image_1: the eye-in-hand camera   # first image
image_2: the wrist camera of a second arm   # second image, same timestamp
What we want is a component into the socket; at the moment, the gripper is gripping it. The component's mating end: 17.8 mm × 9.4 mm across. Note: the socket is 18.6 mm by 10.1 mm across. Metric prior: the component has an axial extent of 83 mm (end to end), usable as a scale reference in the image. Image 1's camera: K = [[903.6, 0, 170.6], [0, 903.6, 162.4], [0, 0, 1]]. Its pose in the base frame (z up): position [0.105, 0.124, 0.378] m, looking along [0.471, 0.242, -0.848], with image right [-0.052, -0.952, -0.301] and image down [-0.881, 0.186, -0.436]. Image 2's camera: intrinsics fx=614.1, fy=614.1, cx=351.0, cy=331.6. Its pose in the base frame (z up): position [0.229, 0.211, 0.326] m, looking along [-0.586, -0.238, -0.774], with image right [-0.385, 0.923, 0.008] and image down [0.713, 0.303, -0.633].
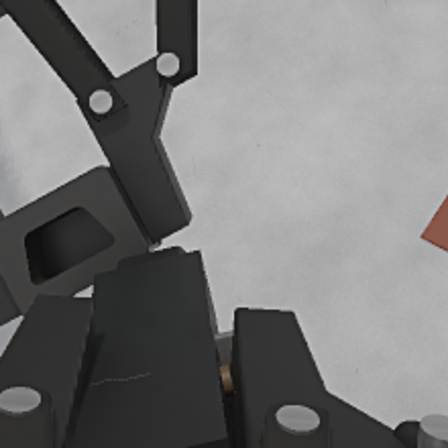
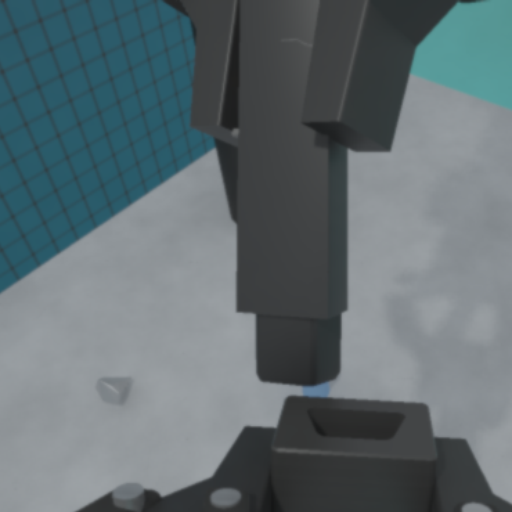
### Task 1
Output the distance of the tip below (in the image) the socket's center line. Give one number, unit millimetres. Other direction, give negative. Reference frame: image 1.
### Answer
5.6
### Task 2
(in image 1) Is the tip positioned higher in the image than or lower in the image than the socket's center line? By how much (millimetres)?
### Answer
Lower, 5.6 mm
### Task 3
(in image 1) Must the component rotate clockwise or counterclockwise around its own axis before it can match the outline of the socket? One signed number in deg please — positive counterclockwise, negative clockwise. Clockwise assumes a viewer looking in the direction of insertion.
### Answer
15.5
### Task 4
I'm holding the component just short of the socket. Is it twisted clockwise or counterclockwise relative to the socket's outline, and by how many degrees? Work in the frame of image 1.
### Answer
Clockwise, 15.5 degrees.
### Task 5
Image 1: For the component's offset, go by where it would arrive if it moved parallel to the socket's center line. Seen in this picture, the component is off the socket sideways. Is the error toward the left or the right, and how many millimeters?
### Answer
Toward the right, 18.0 mm
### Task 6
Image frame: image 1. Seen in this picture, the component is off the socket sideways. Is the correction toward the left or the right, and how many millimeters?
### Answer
Toward the left, 18.0 mm
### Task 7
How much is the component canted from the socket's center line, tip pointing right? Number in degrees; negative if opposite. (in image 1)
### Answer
-7.0
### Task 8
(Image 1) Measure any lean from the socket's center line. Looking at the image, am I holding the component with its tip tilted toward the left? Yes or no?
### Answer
Yes
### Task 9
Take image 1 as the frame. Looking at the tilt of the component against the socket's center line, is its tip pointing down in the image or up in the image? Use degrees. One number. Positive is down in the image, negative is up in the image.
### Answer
-9.3
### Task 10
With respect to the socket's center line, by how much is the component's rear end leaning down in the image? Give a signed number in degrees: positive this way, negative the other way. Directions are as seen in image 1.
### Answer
9.3
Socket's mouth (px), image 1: (63, 242)
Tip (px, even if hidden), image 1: (154, 273)
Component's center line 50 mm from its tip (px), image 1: (157, 375)
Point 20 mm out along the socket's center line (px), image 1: (38, 251)
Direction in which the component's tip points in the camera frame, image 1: [-0.02, -0.16, 0.99]
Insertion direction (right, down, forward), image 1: [0.10, 0.01, 1.00]
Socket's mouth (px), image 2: (355, 423)
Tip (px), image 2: (292, 379)
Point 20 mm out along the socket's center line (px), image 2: (361, 321)
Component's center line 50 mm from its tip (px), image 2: (294, 121)
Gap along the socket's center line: 1.5 mm
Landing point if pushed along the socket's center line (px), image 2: (292, 385)
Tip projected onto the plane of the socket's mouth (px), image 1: (155, 272)
